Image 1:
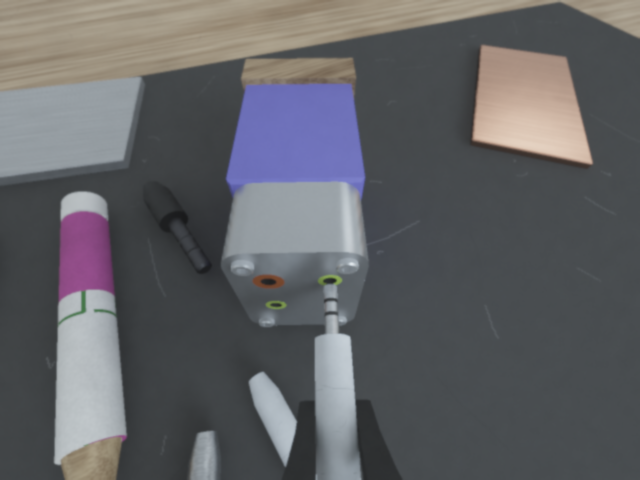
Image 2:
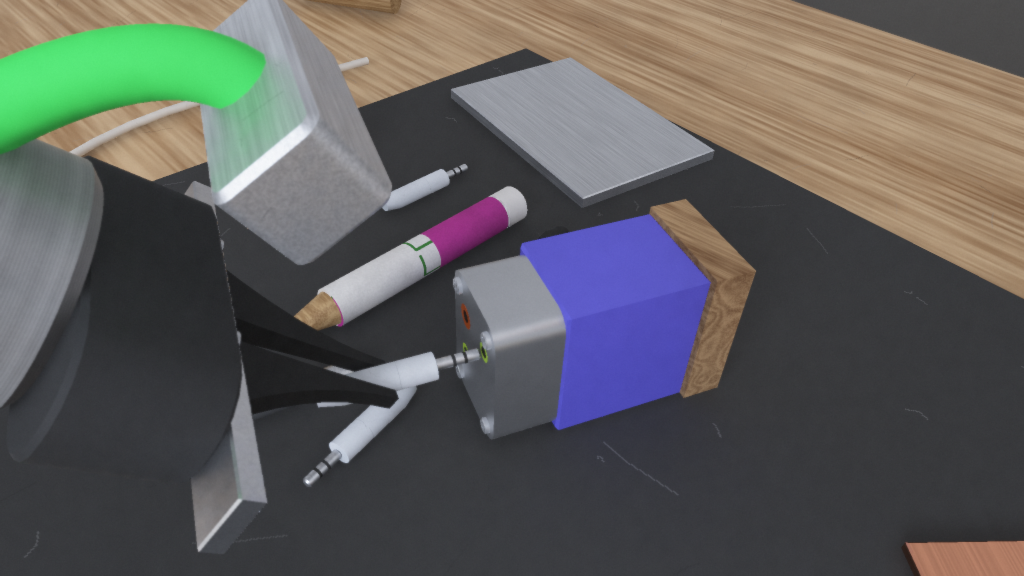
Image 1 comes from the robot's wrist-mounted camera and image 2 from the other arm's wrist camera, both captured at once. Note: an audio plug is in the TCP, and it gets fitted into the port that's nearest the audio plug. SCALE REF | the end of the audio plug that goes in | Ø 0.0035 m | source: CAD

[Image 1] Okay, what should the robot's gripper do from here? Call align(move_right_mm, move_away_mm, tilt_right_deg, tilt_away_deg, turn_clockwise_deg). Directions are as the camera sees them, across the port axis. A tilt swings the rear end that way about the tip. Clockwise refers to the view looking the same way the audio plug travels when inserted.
align(0.0, 0.0, 0, 0, 0)
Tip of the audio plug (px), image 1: (330, 285)
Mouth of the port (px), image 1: (329, 280)
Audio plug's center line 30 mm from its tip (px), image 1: (335, 416)
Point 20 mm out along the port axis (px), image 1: (333, 359)
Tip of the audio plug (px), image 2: (479, 353)
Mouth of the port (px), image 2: (483, 352)
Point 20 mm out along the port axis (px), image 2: (419, 369)
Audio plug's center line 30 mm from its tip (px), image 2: (380, 380)
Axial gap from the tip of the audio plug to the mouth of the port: 1 mm
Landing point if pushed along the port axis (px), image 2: (483, 352)
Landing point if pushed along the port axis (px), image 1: (329, 280)
